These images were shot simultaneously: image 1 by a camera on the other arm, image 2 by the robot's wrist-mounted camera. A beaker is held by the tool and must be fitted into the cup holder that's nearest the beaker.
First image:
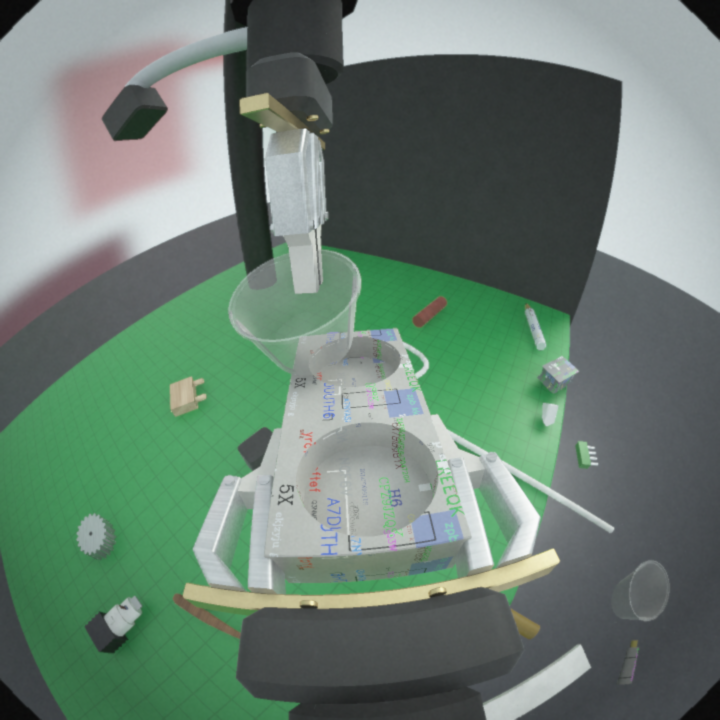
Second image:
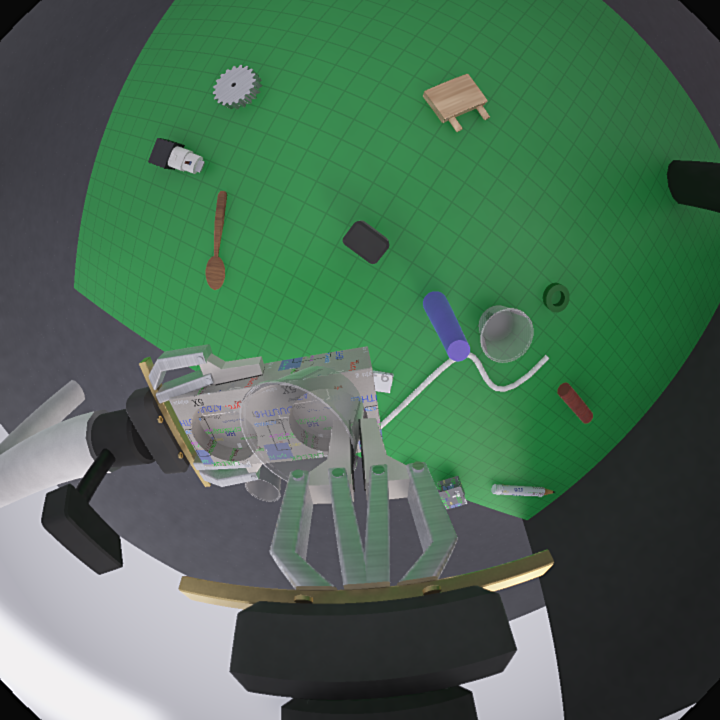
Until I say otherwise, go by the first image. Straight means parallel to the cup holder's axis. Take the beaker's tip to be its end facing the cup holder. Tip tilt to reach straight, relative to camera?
21° toward the camera.

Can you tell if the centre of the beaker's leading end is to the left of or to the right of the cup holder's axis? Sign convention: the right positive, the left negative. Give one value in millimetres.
-22.0

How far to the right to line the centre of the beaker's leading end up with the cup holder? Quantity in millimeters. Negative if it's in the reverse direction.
+22.0

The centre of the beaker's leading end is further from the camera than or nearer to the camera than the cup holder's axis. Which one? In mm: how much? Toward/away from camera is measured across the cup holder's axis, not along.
Further, 4.7 mm

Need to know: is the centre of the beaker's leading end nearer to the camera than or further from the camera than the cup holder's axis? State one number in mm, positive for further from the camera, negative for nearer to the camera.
+4.7
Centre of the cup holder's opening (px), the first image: (354, 358)
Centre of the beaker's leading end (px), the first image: (311, 340)
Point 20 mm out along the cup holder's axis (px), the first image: (351, 325)
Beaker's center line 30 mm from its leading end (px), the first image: (295, 298)
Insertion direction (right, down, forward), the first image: [0.06, 0.84, 0.54]
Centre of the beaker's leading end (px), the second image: (325, 403)
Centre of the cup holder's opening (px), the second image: (328, 422)
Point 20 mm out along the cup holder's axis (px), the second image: (327, 443)
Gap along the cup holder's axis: 11.9 mm
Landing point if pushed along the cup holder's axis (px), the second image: (325, 392)
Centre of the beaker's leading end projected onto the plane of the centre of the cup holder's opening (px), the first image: (314, 358)
